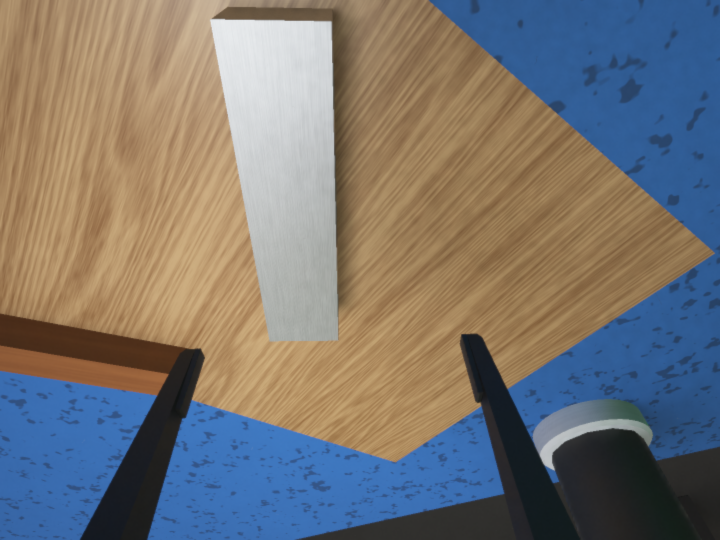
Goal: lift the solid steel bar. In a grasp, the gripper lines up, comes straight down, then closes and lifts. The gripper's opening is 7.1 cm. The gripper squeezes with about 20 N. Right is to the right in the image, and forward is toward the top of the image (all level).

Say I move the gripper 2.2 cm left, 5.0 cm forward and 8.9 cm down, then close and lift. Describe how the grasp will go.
It swings in the fingers, since they grip too far from its center of mass.

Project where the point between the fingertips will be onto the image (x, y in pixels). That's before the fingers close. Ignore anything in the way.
(270, 65)

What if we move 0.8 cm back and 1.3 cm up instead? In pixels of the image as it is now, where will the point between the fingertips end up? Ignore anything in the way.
(331, 402)

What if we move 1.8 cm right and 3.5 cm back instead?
(389, 412)
